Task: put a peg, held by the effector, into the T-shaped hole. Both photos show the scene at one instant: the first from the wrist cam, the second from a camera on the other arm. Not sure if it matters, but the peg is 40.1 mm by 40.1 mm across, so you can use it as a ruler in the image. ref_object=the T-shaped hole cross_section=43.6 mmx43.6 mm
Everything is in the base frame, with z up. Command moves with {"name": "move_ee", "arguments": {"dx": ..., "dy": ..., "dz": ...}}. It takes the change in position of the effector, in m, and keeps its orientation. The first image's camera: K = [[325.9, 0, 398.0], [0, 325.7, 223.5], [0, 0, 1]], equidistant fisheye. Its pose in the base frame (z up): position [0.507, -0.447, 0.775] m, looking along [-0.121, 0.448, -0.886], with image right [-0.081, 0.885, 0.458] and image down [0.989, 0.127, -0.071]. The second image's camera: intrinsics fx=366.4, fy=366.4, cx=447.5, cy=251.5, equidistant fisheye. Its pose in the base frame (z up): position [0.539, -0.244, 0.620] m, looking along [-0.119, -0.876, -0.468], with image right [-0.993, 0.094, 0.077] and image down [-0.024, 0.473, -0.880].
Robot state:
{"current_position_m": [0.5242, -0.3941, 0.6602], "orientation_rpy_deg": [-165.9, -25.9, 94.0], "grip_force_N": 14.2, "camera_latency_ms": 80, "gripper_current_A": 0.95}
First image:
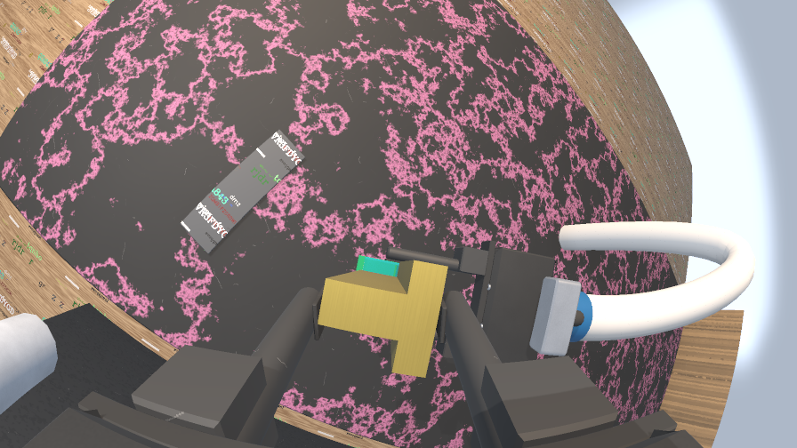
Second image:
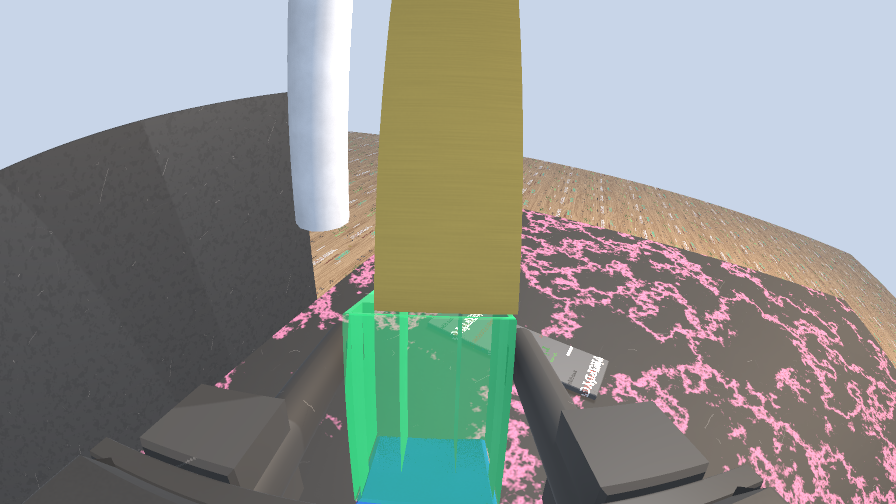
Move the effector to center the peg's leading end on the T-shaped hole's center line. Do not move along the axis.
{"name": "move_ee", "arguments": {"dx": 0.0046, "dy": -0.0002, "dz": -0.0001}}
